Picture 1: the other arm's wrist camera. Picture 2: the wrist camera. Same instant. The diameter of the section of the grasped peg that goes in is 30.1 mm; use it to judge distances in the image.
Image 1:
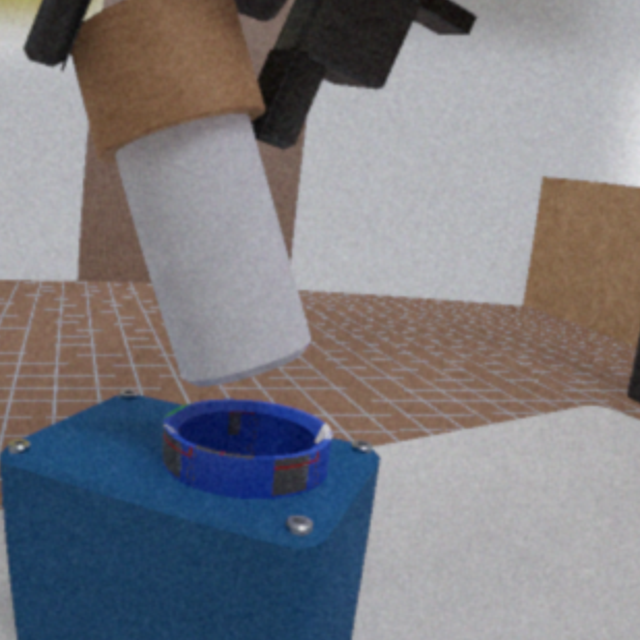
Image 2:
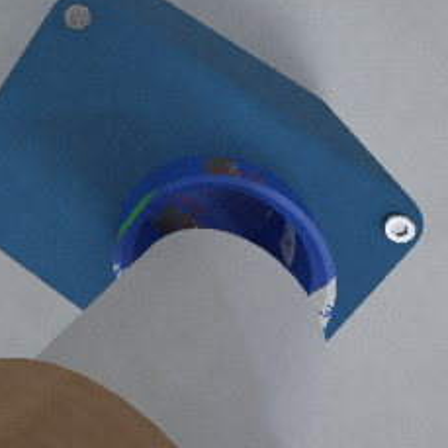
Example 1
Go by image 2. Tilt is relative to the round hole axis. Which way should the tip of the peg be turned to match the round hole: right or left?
Left
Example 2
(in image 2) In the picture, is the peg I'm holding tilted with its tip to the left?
No
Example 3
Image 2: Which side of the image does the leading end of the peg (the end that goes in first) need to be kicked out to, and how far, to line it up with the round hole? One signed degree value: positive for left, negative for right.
19°
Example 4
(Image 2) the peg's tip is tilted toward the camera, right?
no
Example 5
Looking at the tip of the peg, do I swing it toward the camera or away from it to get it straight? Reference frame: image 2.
Toward
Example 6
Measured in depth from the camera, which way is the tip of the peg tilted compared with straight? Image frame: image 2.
Away from the camera
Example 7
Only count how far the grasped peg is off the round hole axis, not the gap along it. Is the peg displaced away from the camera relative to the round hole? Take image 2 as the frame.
No
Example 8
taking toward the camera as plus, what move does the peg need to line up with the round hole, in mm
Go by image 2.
-1.0 mm
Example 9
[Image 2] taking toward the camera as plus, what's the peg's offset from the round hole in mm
+1.0 mm
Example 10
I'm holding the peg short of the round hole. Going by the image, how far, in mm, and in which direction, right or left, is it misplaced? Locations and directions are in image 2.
0.7 mm, left
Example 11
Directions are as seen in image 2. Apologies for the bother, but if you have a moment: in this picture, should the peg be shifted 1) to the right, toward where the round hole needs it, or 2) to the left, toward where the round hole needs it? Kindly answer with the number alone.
1
